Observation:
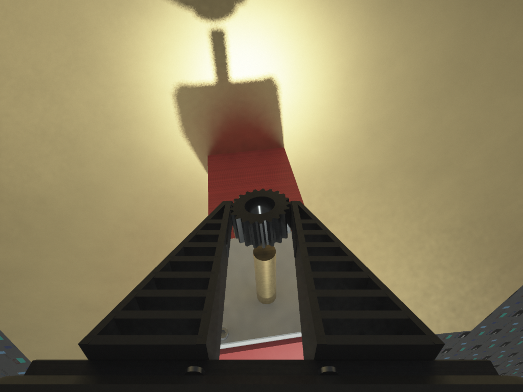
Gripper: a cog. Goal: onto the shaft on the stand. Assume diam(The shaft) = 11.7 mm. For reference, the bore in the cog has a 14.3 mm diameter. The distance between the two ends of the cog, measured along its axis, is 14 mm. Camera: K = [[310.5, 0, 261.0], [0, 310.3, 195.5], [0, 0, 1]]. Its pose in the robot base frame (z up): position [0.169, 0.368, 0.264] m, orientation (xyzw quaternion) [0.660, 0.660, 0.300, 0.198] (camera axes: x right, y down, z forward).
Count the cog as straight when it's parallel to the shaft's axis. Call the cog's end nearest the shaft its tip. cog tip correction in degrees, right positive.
-3

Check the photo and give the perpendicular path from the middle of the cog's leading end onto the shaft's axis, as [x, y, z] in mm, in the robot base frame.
[0.0, 0.0, 3.3]

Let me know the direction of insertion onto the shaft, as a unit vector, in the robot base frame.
[1.00, 0.09, 0.00]

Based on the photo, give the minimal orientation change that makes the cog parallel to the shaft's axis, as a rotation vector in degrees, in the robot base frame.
[-1, 9, -3]

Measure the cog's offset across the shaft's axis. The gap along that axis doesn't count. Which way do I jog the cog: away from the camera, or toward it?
toward

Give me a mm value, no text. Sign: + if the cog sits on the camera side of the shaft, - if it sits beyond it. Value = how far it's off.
-3

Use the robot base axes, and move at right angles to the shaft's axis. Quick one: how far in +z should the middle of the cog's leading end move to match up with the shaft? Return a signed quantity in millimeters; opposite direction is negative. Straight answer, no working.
3

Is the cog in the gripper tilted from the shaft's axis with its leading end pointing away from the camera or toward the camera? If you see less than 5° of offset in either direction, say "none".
toward

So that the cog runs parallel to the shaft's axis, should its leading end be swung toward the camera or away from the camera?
away

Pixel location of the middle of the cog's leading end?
(262, 228)

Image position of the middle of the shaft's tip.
(264, 251)

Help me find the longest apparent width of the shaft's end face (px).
23 px

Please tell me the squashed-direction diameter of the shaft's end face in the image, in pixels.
18 px

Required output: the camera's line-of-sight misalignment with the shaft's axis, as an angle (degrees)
38°

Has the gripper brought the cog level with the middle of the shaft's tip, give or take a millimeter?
no

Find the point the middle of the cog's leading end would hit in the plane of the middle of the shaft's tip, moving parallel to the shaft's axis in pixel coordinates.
(263, 246)

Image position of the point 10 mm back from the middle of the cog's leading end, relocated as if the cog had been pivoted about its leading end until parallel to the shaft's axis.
(261, 213)
